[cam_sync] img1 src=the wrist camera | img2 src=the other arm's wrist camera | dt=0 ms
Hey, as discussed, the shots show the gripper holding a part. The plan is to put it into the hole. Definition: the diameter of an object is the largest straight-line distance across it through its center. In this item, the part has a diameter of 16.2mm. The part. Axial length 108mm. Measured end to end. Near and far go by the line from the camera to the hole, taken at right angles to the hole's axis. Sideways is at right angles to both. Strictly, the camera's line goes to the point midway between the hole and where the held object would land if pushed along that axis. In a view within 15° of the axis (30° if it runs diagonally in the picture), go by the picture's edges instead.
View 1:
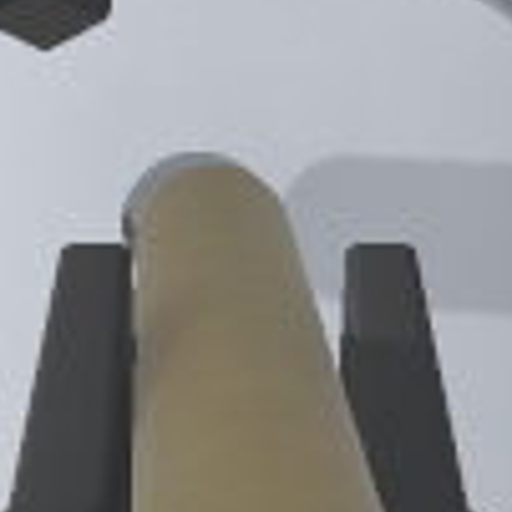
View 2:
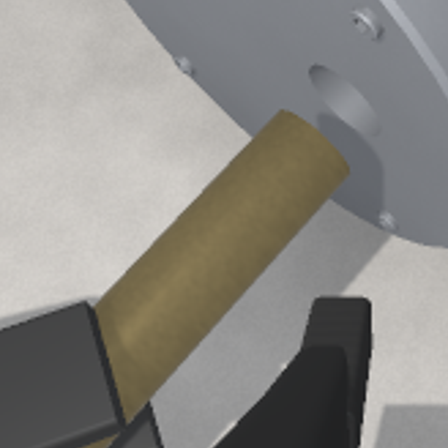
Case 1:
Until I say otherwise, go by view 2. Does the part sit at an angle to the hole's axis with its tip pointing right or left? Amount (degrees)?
left, 2 deg
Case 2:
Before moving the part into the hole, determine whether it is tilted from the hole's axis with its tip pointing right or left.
left
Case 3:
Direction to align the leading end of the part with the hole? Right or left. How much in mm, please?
left, 1.4 mm
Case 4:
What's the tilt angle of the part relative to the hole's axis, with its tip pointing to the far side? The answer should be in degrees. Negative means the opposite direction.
-1
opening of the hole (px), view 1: (198, 225)
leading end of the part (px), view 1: (213, 240)
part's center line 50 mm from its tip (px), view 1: (235, 387)
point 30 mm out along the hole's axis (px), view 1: (196, 305)
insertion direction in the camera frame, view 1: [-0.01, -0.30, 0.95]
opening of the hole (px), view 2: (344, 101)
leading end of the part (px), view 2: (313, 143)
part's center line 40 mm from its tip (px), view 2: (147, 325)
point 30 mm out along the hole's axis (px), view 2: (220, 225)
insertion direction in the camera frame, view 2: [0.63, -0.70, 0.33]
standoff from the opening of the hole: 8.9 mm
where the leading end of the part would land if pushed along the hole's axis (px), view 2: (348, 108)
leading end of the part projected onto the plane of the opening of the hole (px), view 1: (213, 218)
